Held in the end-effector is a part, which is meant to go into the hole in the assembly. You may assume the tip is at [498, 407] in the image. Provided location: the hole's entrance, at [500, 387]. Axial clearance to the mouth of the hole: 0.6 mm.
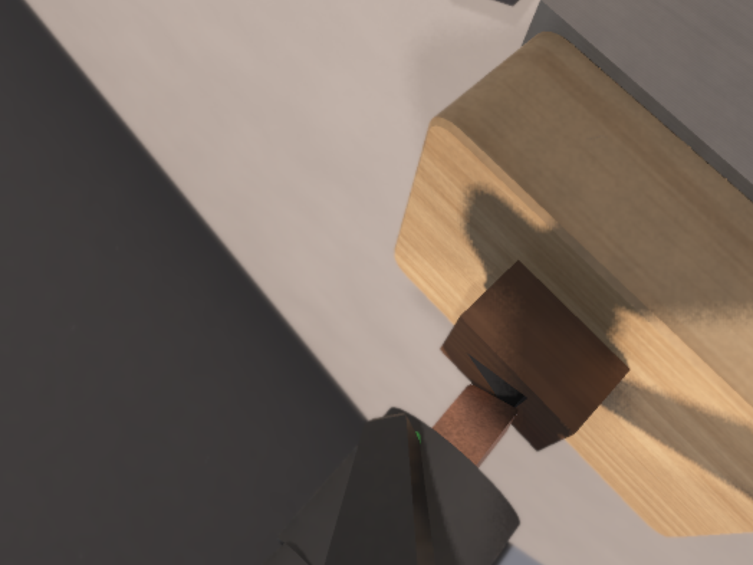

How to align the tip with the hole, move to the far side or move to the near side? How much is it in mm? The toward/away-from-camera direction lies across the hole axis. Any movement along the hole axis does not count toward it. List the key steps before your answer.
Tip at [498, 407], hole at [500, 387]
Gap along the axis ≈ 0.6 mm
Pushed straight in, it lands at [501, 404]
Its miss has a component of 10.5 px to the far side
Scale that way ≈ 2.14 px/mm
Offset = 10.5 / 2.14 = 4.9 mm
Final answer: Near side, 4.9 mm
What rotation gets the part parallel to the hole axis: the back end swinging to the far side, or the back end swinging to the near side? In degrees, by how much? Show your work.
If it were straight, the part would be seen about 75° from end-on
It's seen about 71° from end-on
Its back end leans 75 - 71 = 4° to the near side, so its tip points to the far side
Final answer: Far side, 4°
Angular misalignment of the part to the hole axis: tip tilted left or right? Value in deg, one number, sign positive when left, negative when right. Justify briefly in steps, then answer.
Tip at [498, 407]
10 mm back along its center line: [451, 466]
If it were straight, that would be at [446, 463]
The difference has a component of 6.0 px right
At about 8.16 px/mm, that's 6.0 / 8.16 = 0.7 mm
Its back end leans asin(0.7 / 10) = 4° that way, so its tip points left
Final answer: 4
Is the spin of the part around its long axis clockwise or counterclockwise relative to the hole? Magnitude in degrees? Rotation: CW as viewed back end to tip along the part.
Counterclockwise, 8°
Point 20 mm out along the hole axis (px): [387, 507]
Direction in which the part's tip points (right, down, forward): [0.64, -0.60, 0.48]
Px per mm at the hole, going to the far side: 2.2
